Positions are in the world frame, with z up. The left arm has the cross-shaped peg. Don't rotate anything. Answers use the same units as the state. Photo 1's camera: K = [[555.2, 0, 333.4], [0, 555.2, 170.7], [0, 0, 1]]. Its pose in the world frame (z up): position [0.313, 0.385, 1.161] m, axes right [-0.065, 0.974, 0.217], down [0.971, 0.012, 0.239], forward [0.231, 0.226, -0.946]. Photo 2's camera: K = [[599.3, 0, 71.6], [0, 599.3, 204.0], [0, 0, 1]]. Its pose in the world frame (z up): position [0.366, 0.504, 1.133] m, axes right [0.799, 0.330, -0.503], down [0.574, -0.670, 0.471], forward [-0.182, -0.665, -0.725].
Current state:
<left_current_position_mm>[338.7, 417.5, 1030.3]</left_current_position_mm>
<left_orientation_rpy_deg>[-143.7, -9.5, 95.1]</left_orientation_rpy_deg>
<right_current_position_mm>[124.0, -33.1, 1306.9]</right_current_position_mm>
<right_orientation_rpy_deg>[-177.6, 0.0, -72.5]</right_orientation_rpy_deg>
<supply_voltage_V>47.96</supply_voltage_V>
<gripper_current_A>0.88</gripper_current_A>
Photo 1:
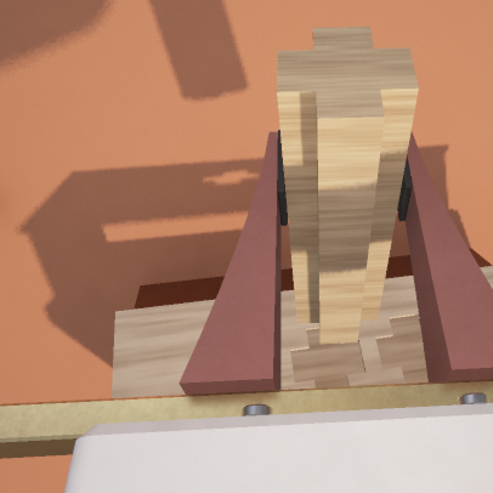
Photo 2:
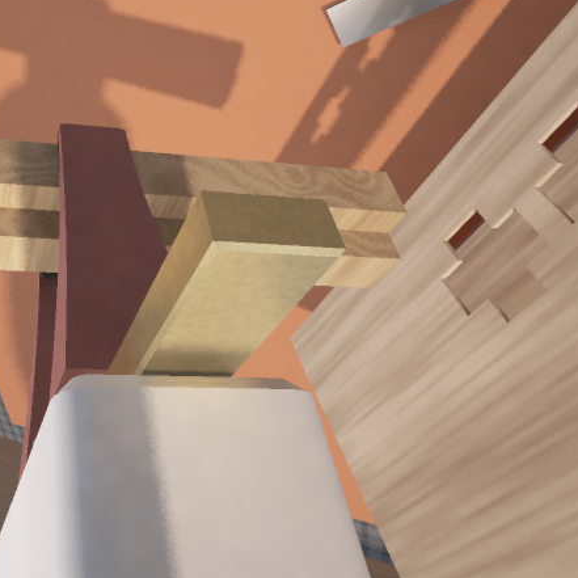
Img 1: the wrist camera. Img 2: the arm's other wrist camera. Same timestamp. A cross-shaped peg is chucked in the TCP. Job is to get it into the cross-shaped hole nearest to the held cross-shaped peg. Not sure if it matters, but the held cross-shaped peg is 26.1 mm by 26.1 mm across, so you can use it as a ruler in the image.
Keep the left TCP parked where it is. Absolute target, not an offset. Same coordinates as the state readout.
[338.7, 417.5, 1030.3]

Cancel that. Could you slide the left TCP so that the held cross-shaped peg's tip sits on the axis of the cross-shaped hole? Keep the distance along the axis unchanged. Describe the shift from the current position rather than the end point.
[4.8, -0.1, 5.8]

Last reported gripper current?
0.88 A
